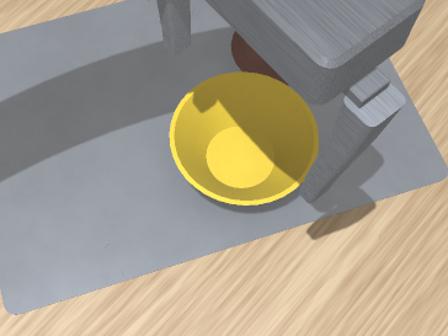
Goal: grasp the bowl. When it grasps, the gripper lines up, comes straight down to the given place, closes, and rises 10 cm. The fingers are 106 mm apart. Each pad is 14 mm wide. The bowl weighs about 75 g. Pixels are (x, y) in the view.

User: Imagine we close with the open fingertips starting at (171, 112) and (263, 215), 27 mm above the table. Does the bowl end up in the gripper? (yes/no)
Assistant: yes
